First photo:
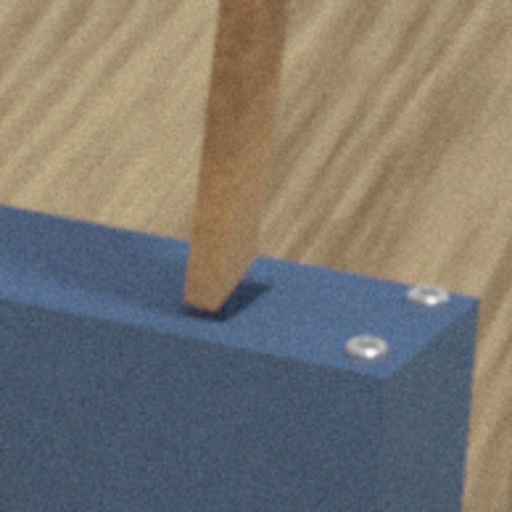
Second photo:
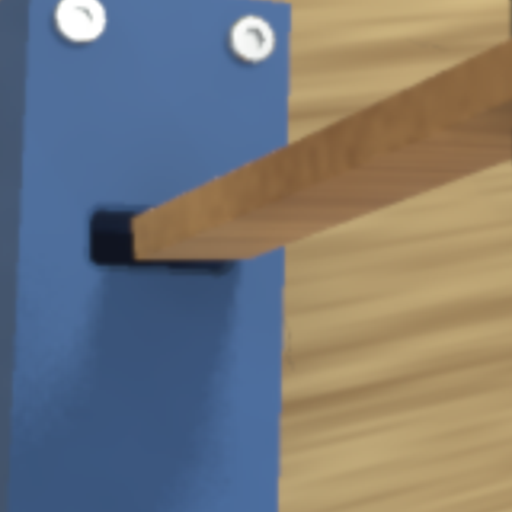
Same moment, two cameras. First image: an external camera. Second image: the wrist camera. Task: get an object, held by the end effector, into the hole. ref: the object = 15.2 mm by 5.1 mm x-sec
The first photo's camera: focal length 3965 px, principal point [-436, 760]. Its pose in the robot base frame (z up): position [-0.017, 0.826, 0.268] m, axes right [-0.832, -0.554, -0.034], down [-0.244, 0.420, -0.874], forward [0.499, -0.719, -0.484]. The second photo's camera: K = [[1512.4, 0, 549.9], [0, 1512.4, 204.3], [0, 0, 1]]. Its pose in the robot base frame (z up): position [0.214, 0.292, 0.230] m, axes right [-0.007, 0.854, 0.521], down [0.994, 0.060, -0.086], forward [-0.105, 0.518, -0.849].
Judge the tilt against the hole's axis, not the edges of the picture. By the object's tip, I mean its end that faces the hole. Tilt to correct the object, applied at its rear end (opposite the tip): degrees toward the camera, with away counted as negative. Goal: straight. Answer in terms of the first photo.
-11°
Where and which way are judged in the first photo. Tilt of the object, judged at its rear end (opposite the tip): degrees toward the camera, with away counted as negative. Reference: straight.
11°
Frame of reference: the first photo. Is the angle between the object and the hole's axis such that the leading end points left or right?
Left
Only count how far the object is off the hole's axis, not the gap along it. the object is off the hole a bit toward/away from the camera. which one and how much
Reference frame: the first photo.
toward, 2.4 mm
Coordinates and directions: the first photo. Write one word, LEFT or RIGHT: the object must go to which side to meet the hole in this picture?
RIGHT
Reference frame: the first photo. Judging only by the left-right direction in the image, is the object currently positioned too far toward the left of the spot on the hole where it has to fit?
Yes
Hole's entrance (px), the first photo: [226, 296]
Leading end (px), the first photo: [219, 283]
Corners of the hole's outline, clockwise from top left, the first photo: [179, 312], [231, 272], [273, 281], [222, 321]
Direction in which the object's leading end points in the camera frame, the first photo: [0.00, 0.76, 0.65]
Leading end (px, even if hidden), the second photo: [191, 239]
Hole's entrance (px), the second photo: [161, 240]
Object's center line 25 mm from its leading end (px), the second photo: [299, 193]
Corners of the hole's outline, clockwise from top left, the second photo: [92, 208], [230, 216], [228, 269], [90, 264]
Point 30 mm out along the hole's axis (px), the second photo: [250, 220]
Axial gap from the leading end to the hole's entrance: 2.9 mm
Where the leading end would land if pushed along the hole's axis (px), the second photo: [183, 241]
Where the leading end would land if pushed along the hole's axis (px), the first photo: [218, 302]
